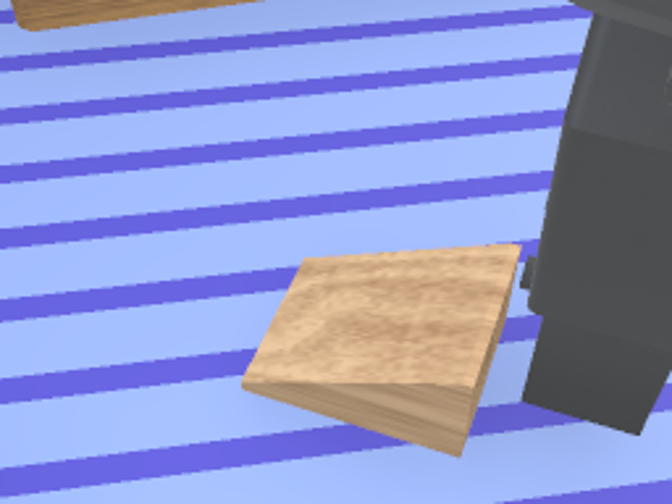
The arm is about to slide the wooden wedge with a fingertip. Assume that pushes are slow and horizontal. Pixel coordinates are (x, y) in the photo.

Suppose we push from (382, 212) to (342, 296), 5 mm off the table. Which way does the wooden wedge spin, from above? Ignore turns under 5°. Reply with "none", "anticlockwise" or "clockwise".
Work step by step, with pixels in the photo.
In the photo, it goes mostly down.
The center of mass is at (406, 339). Projected to the push's height, it's at (405, 349).
The push's line passes left of the center of mass.
Pushing down, left of the center of mass, turns it counterclockwise.
Answer: anticlockwise
